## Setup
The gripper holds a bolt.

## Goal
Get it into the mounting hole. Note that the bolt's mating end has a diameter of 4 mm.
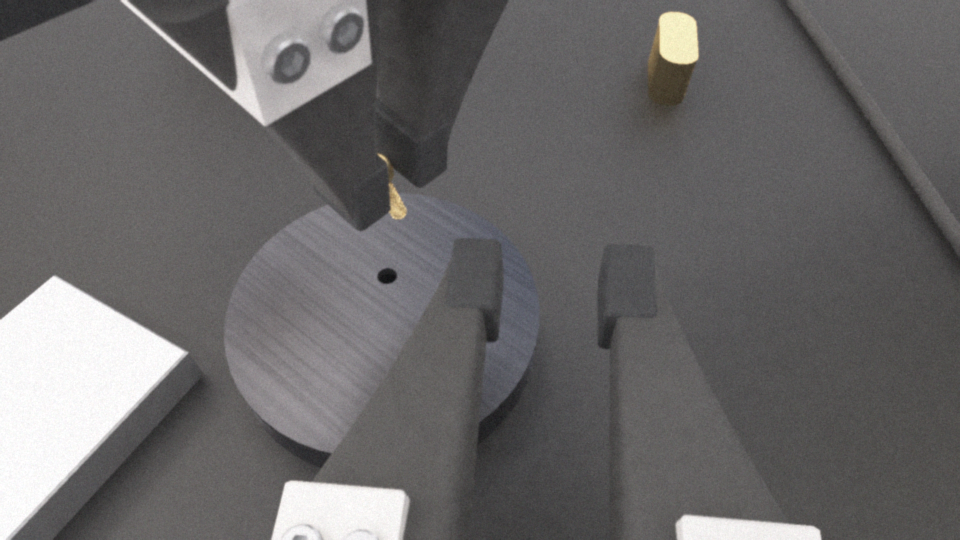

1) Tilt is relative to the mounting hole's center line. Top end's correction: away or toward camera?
away

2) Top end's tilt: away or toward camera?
toward

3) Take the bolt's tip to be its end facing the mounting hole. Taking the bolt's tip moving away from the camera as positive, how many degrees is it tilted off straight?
11°

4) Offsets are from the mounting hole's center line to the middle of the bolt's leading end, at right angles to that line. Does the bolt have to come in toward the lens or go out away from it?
out

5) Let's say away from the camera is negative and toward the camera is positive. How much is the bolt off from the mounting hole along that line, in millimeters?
+2.6 mm

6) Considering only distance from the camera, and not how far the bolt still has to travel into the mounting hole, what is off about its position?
It is too close to the camera

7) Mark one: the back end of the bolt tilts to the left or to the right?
left

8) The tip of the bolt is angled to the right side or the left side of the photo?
It is angled to the right side.

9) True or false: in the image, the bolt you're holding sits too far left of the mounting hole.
False
